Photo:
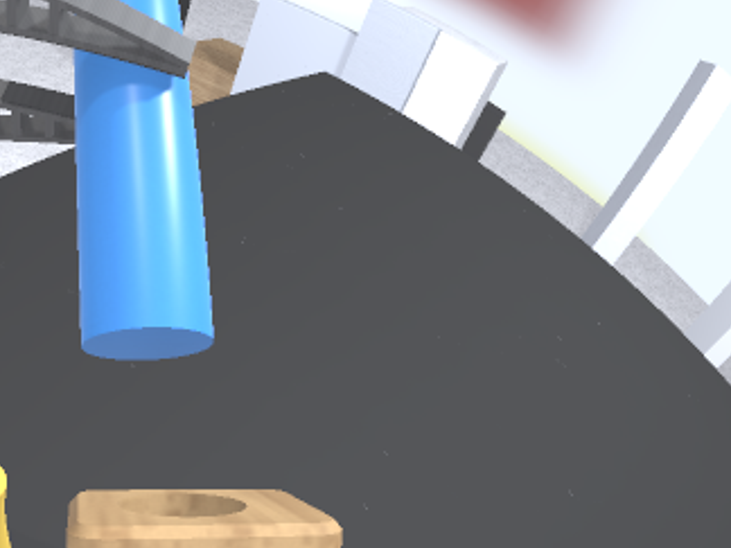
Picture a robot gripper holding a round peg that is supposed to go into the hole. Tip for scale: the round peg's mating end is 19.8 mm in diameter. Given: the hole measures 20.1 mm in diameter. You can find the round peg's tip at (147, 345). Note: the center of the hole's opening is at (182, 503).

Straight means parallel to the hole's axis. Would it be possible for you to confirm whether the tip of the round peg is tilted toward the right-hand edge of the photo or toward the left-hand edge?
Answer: It is tilted toward the right-hand edge.
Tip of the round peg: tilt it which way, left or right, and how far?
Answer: 2.9° to the left
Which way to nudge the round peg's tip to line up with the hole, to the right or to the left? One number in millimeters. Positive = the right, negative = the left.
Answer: 5.4
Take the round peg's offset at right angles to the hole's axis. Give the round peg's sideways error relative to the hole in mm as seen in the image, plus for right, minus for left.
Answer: -5.4 mm
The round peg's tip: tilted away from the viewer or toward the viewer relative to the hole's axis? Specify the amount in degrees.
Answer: Toward, 10.3°
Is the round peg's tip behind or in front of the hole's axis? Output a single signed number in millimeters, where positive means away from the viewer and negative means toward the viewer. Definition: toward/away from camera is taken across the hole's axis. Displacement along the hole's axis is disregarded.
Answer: -0.9
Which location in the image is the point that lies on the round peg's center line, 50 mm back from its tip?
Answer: (131, 77)
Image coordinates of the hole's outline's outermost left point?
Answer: (117, 502)
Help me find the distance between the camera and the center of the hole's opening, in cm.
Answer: 9.7 cm
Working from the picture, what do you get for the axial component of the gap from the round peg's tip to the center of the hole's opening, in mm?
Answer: 24.1 mm
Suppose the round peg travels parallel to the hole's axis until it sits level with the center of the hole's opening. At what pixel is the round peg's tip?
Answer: (146, 504)
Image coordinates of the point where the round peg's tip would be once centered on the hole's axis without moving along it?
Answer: (183, 345)
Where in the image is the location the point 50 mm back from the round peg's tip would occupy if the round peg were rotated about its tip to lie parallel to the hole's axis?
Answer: (143, 49)
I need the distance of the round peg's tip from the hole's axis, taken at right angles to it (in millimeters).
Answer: 5.5 mm
